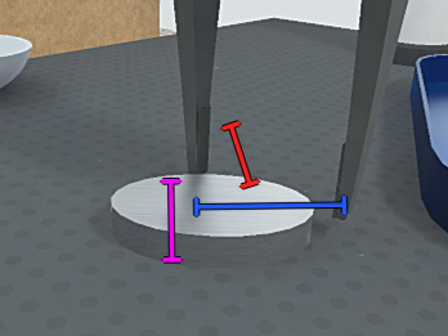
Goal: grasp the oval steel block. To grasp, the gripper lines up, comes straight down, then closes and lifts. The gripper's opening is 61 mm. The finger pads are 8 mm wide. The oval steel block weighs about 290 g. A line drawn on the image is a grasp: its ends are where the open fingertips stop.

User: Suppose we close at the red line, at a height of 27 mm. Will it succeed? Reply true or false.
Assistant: false
